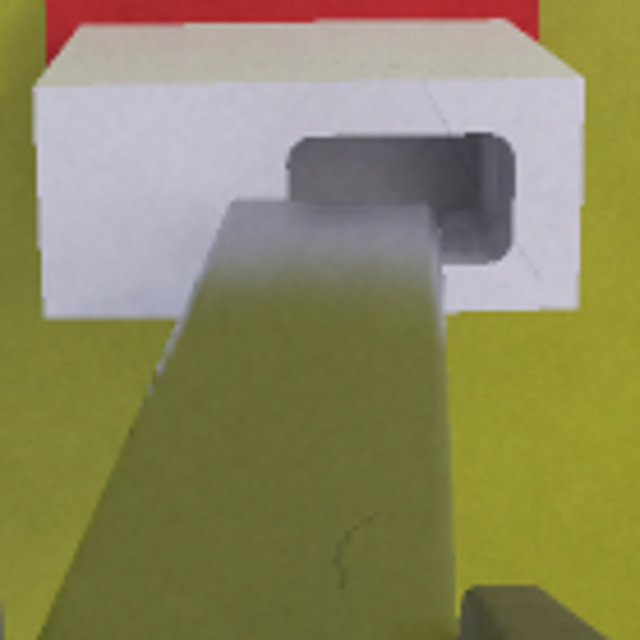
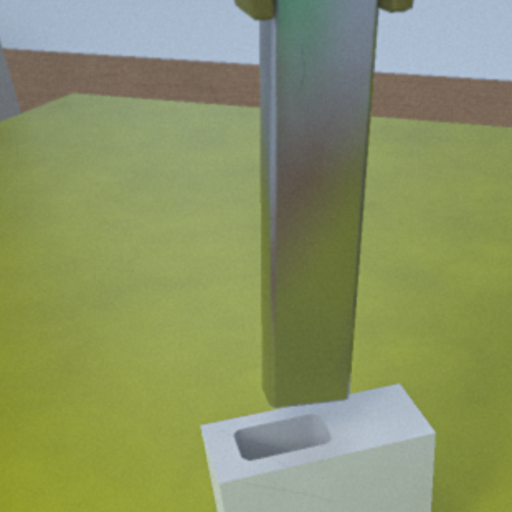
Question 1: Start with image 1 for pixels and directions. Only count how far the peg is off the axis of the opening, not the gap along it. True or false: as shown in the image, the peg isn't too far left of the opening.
False

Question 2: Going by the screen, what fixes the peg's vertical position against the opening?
Bring it higher

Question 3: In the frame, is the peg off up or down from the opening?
down

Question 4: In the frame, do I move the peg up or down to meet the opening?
up

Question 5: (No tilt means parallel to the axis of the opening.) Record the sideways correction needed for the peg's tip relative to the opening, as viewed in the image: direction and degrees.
Left, 6.2°

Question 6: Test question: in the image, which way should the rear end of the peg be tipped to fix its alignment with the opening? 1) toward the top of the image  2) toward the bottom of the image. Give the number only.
1

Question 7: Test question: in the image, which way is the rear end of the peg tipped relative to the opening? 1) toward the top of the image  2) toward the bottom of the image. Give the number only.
2
